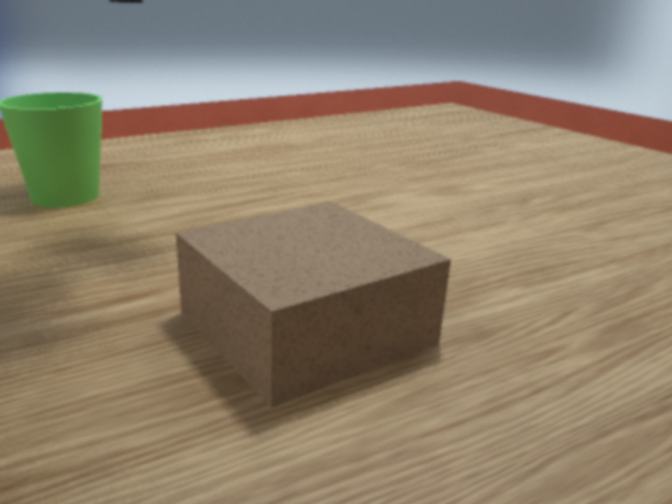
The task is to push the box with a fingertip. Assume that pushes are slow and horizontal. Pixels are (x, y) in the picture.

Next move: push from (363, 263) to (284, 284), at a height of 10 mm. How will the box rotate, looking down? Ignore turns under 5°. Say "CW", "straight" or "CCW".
CCW
